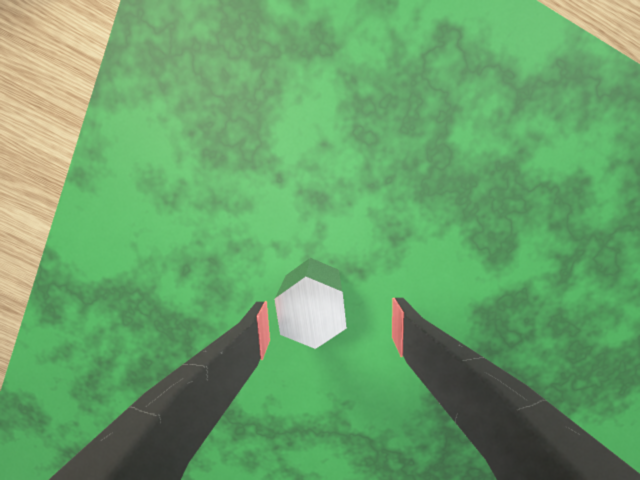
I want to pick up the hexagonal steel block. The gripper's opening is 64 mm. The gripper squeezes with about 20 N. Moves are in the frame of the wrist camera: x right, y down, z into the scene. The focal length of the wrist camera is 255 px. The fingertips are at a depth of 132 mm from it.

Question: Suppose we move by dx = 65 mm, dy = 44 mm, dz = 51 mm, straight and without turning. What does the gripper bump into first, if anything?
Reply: The hexagonal steel block

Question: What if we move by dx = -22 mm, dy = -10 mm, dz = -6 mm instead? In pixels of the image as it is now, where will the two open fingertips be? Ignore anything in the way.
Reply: (221, 303) and (350, 300)

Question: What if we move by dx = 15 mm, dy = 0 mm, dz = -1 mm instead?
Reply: (296, 321) and (421, 318)

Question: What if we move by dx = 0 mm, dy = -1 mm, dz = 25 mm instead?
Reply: (276, 306) and (380, 303)

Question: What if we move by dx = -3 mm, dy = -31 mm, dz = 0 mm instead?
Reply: (261, 261) and (385, 257)
